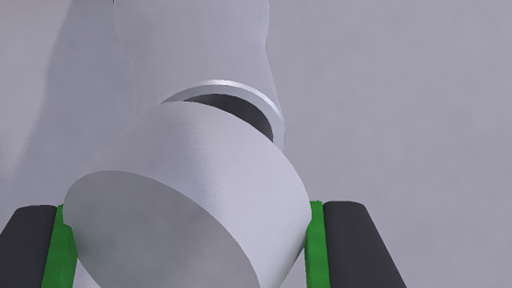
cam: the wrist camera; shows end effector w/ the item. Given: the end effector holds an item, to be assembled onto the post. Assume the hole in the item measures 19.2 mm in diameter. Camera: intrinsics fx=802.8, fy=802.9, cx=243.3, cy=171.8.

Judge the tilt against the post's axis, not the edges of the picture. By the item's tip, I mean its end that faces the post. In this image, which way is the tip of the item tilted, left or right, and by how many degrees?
Right, 34 degrees
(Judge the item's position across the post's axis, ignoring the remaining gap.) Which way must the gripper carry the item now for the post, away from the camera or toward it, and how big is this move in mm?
Away from the camera, 3.7 mm.
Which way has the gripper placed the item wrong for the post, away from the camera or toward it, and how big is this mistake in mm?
Toward the camera, 3.7 mm.
